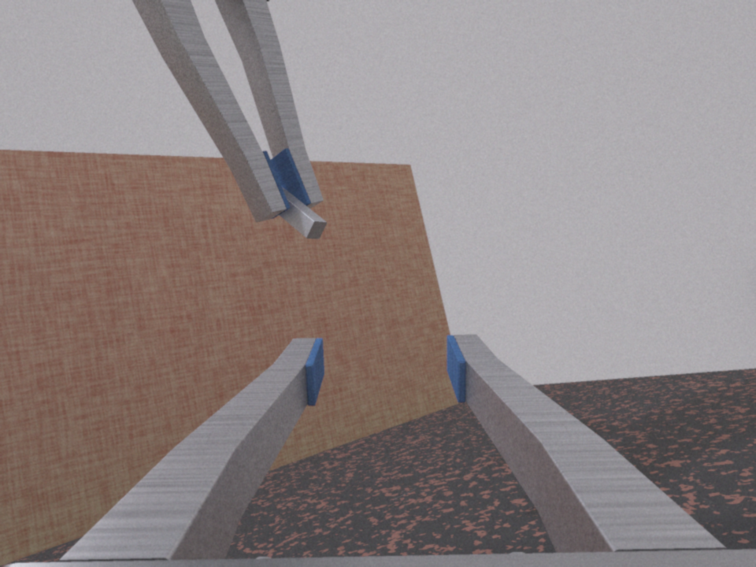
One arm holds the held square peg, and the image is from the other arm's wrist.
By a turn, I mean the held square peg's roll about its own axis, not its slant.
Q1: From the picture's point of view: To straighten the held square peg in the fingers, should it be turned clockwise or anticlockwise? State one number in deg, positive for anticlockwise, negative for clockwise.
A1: 15
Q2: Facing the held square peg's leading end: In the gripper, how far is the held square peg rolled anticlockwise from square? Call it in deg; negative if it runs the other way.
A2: -15
